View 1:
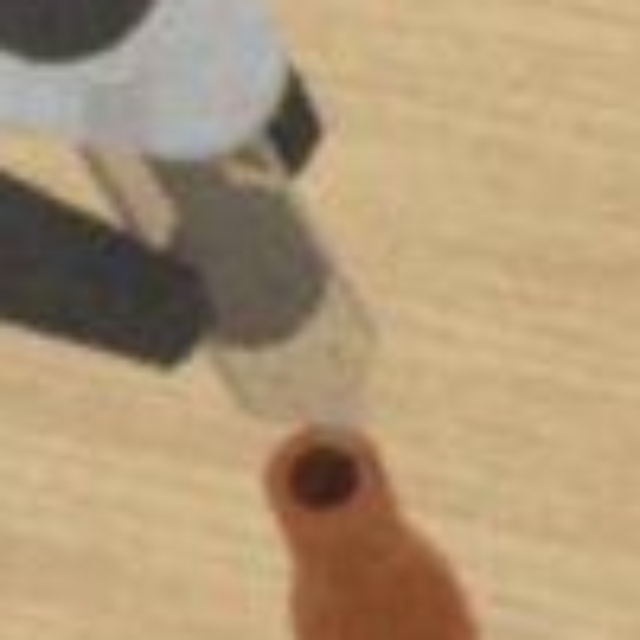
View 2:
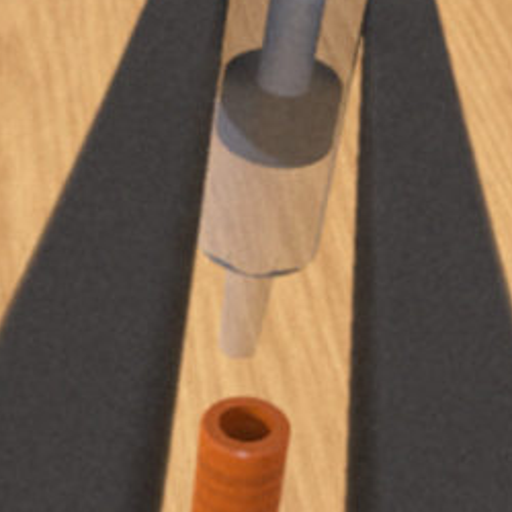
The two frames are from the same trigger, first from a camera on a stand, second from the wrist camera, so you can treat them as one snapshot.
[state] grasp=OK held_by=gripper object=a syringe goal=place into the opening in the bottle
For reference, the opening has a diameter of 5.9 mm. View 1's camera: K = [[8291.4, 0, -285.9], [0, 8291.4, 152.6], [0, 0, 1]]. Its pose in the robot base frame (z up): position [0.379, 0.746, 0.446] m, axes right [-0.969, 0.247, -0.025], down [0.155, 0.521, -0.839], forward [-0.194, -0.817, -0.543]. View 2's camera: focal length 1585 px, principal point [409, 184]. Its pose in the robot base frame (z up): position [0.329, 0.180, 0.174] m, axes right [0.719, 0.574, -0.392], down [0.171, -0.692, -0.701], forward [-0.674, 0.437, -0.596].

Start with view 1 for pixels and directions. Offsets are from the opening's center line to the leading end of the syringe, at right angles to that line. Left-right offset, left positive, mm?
-3.0 mm

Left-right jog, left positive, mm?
3.0 mm

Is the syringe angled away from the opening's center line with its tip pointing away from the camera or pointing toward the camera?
toward

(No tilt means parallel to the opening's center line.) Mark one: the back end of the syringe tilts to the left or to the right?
left

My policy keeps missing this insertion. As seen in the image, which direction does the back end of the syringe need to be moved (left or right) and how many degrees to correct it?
Right, 5 degrees
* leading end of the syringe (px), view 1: [344, 427]
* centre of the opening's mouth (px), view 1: [323, 476]
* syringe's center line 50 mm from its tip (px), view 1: [182, 160]
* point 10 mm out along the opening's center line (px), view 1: [303, 426]
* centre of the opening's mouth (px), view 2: [246, 423]
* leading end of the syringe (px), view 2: [237, 345]
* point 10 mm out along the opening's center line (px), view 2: [255, 350]
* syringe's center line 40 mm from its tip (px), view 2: [293, 26]
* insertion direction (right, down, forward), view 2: [-0.15, 0.84, 0.53]
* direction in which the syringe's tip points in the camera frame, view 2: [-0.19, 0.79, 0.59]
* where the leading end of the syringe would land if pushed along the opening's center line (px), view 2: [230, 406]
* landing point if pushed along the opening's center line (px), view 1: [360, 470]

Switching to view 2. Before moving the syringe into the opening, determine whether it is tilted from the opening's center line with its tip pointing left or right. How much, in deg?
left, 2°
